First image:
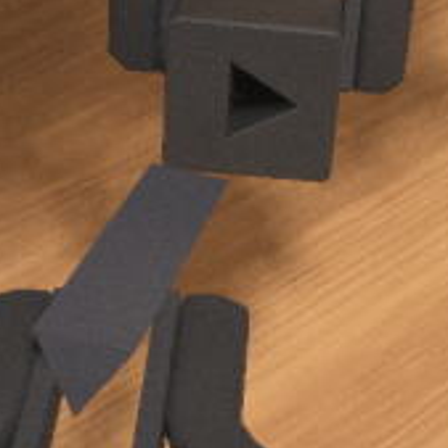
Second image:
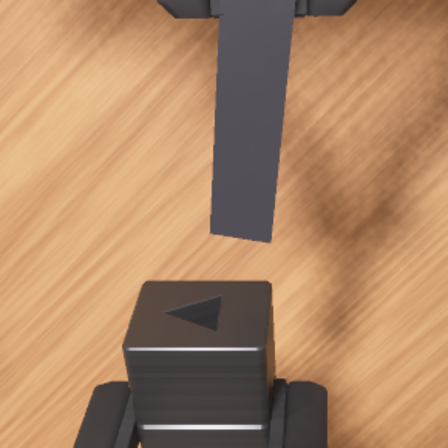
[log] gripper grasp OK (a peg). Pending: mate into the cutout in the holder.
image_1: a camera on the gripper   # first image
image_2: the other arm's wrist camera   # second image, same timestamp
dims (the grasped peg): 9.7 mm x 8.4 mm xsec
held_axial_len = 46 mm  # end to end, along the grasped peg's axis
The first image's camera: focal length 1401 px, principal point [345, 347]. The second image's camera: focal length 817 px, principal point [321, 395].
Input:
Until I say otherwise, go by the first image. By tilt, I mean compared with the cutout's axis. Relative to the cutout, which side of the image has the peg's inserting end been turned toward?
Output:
Right
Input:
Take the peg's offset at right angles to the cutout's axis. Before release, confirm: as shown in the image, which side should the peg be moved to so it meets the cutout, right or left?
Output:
Right
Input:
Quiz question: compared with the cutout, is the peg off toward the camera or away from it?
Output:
Away from it
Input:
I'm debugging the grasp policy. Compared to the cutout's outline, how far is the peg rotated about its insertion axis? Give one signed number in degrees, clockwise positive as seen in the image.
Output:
-24.9°
